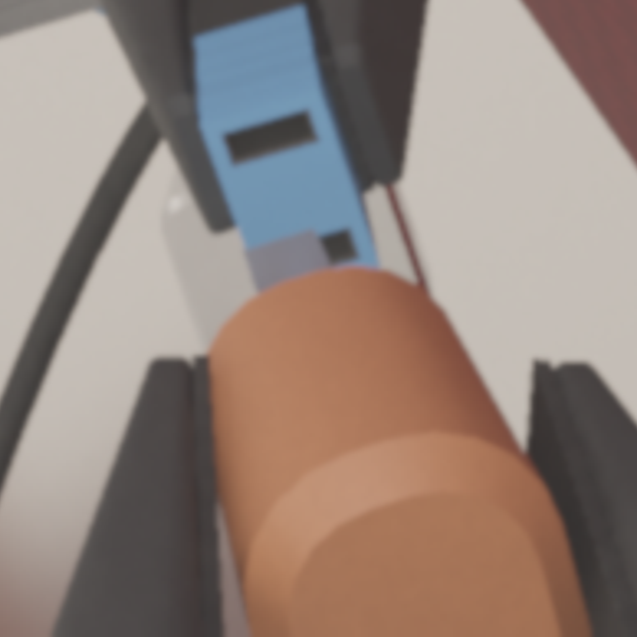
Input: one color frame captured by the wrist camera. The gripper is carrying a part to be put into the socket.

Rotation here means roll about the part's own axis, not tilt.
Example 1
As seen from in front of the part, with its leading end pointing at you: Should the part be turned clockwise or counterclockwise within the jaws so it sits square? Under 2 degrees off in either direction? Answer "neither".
counterclockwise

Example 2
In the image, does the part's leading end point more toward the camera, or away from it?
away

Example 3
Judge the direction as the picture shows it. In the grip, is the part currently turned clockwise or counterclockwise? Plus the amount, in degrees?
counterclockwise, 16 degrees
